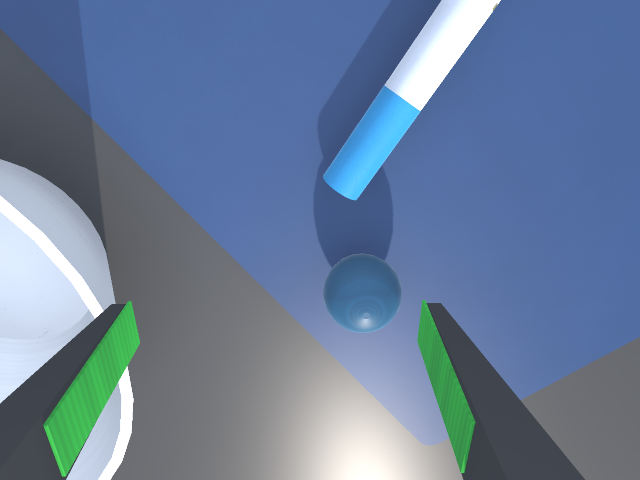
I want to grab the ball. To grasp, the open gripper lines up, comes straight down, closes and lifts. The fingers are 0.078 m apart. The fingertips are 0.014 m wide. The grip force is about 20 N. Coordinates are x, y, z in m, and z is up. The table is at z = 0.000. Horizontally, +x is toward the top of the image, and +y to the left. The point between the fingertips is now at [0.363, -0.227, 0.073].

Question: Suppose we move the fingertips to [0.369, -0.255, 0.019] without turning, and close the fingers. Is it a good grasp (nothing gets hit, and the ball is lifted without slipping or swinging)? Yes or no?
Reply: No

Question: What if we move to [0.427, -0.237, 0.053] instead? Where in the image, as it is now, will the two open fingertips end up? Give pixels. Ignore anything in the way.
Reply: [156, 65] and [464, 66]

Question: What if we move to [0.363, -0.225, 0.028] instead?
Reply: [176, 248] and [388, 248]

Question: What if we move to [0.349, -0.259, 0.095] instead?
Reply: [243, 424] and [561, 421]
